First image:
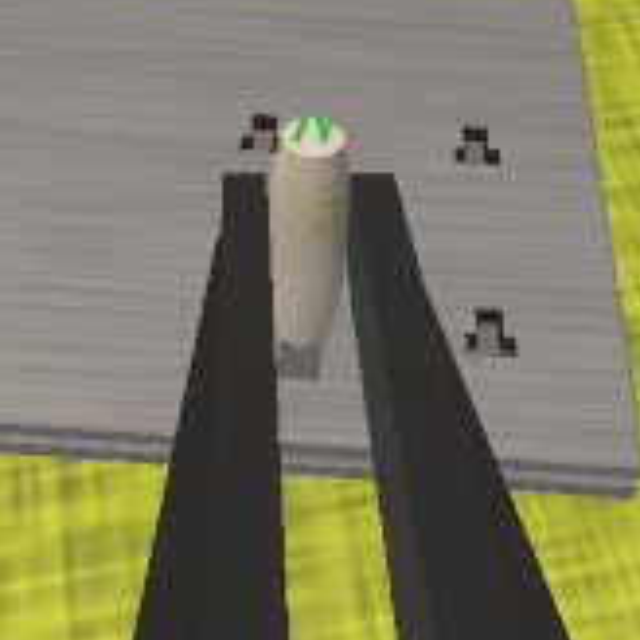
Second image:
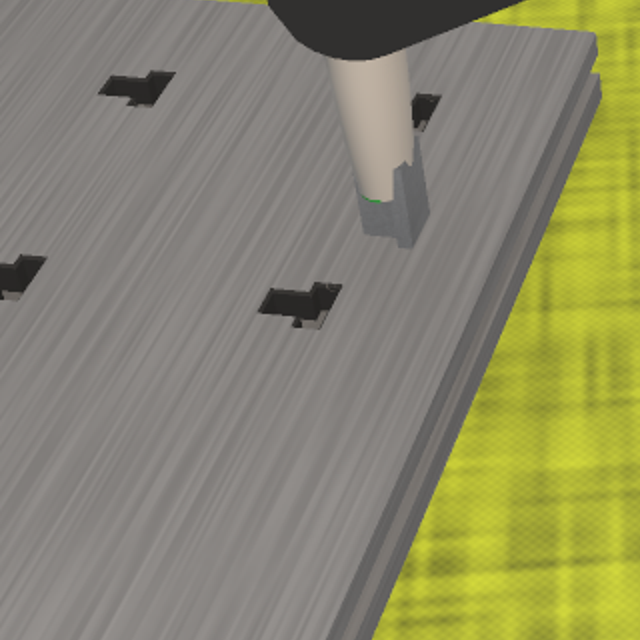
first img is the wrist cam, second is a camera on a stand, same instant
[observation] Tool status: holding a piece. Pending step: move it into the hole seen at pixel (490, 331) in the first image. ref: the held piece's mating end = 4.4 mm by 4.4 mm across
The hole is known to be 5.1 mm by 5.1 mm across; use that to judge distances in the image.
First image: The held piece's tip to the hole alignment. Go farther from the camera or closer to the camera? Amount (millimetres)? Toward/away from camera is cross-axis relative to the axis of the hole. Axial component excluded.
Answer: Farther, 10 mm

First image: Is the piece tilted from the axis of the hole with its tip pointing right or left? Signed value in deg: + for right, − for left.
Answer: 0

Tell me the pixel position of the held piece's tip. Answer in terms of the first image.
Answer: (299, 359)

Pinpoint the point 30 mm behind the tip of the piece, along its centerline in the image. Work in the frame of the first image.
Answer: (309, 199)

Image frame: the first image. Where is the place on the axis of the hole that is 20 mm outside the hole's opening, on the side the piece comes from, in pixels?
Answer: (515, 232)

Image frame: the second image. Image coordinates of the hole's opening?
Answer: (402, 110)

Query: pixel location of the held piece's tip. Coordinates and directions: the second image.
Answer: (394, 230)

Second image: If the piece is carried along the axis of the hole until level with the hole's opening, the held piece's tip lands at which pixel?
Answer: (401, 268)

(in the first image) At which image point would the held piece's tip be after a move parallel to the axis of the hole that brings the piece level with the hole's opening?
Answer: (298, 377)

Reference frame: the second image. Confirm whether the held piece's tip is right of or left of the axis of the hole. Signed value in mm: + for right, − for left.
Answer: -2

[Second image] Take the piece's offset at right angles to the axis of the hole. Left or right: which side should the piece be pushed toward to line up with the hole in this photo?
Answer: right
